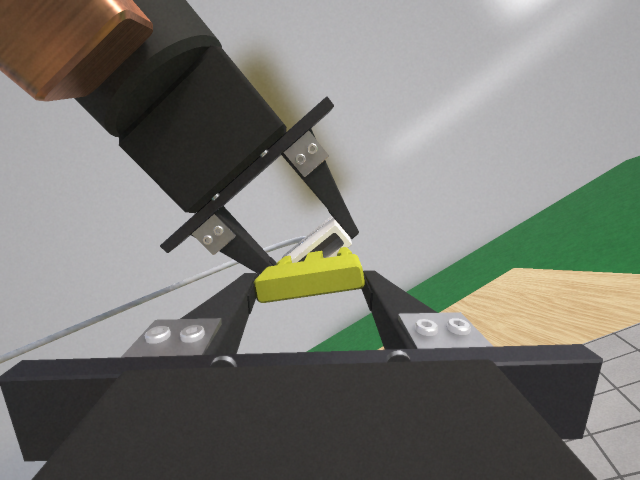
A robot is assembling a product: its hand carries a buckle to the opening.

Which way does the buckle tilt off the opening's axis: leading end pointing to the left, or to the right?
Right
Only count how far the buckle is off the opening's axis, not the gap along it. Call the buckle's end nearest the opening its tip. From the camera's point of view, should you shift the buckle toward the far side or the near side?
The far side
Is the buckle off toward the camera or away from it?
toward
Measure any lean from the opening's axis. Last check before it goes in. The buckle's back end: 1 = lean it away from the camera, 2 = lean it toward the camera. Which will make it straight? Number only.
1
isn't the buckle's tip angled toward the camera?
no
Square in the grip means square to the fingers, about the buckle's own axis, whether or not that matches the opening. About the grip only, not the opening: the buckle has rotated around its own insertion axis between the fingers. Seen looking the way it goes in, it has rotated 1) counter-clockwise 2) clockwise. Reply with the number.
1
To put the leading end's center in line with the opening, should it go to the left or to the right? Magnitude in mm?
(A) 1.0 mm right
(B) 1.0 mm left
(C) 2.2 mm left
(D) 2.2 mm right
C
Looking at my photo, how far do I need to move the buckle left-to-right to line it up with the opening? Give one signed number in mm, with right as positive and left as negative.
-2.2 mm
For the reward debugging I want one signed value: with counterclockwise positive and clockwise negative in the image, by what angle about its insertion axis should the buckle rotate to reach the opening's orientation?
30°
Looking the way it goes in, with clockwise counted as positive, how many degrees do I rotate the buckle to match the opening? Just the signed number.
-30
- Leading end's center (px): (316, 257)
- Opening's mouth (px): (311, 260)
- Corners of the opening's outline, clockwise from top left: (278, 277), (334, 231), (345, 243), (289, 288)
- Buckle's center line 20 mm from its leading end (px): (313, 266)
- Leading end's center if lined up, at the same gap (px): (311, 261)
